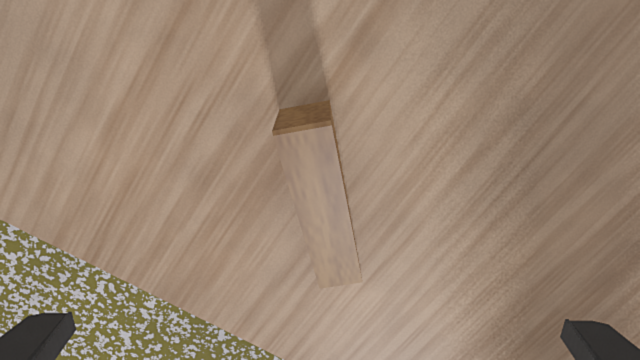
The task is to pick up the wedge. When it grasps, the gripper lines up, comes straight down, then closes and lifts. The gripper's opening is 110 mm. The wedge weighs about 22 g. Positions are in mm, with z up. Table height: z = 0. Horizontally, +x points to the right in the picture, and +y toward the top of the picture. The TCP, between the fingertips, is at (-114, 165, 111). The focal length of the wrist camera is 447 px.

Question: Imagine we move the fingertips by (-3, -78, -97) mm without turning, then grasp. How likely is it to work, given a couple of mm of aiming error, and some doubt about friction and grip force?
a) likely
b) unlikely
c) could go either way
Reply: b

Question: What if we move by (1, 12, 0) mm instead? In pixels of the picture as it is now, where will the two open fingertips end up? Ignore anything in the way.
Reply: (66, 278) and (577, 285)

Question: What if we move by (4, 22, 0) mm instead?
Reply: (72, 235) and (607, 242)

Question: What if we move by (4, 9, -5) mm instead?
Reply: (94, 275) and (578, 282)
